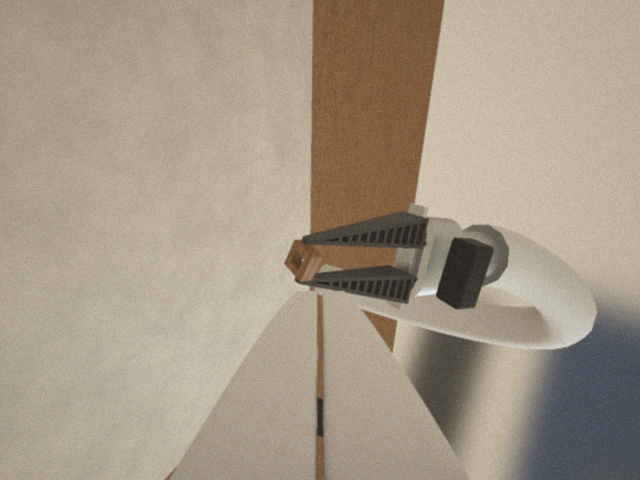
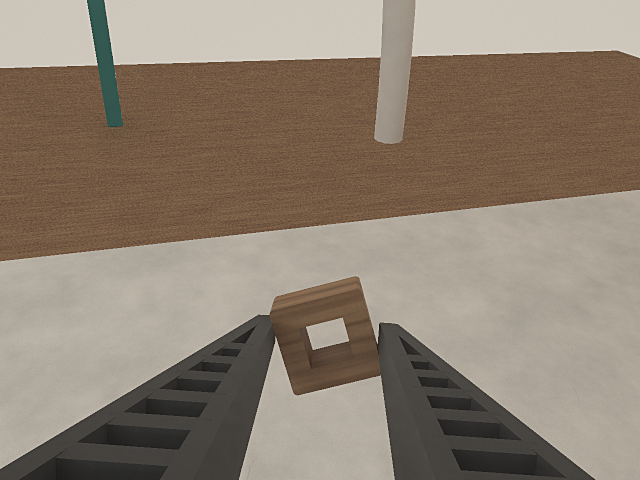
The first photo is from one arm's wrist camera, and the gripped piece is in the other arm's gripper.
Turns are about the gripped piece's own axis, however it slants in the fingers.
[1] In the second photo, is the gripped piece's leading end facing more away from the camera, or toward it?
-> Away
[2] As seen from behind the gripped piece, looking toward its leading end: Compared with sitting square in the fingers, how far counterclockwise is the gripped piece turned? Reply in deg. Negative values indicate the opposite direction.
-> 19
